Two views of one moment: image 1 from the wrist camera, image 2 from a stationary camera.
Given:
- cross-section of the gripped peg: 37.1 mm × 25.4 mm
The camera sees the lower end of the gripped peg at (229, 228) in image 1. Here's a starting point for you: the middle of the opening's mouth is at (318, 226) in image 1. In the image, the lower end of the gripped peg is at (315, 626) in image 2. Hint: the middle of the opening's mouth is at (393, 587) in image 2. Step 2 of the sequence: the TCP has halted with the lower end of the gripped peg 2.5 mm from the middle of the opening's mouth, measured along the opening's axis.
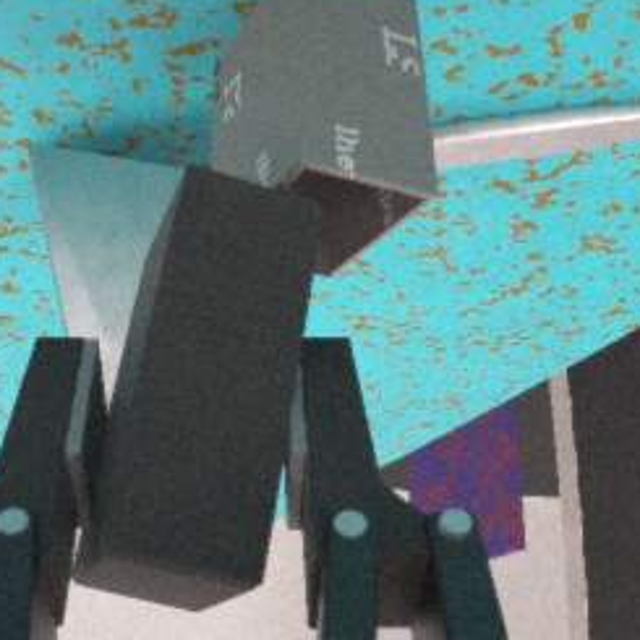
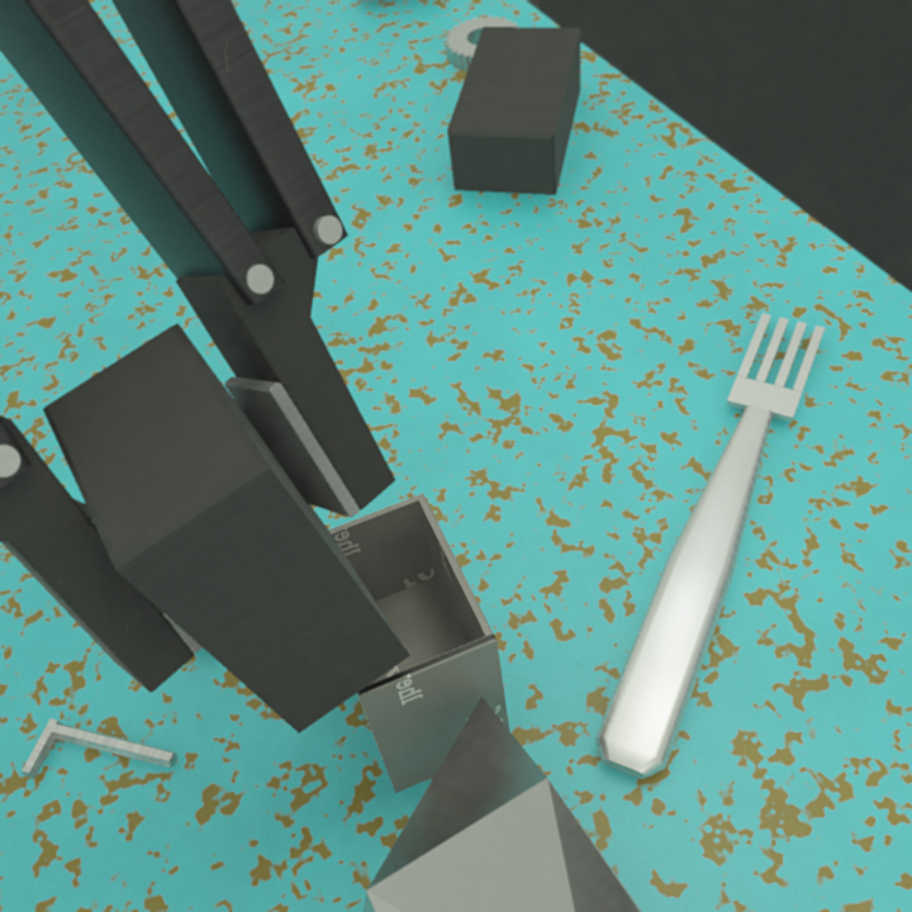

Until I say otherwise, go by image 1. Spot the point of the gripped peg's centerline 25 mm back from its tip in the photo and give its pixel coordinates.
(205, 346)
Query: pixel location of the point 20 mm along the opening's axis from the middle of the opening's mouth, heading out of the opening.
(321, 321)
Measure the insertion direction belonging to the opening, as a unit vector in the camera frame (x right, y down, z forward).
[0.00, -0.93, 0.36]
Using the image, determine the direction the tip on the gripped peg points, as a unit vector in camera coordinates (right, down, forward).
[0.17, -0.89, 0.41]
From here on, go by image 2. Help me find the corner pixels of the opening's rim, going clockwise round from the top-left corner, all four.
(308, 542), (418, 500), (485, 636), (364, 686)
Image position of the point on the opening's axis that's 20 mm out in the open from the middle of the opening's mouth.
(378, 532)
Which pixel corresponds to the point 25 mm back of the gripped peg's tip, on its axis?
(265, 569)
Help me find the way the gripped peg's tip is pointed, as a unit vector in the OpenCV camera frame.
[0.26, 0.55, 0.79]
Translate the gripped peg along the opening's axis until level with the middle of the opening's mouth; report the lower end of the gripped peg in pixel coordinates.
(318, 632)
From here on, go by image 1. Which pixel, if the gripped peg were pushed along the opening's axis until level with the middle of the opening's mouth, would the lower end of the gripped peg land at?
(229, 216)
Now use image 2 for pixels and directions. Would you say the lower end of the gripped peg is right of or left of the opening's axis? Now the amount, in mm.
17.4 mm left
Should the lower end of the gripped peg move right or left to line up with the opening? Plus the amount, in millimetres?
17.4 mm right
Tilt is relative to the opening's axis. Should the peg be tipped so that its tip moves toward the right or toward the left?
Its tip should move toward the left.
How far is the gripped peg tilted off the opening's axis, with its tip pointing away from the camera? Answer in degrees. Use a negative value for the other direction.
1
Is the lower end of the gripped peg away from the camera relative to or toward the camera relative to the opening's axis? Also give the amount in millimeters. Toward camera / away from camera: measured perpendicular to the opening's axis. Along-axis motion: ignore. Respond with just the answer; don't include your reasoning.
4.3 mm toward
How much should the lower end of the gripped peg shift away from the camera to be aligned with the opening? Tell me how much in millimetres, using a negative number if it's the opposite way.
4.3
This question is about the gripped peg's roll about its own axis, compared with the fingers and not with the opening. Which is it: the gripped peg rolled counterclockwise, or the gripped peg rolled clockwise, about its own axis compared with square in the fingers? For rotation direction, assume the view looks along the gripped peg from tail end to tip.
clockwise
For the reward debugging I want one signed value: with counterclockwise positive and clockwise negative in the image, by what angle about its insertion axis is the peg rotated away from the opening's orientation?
8°
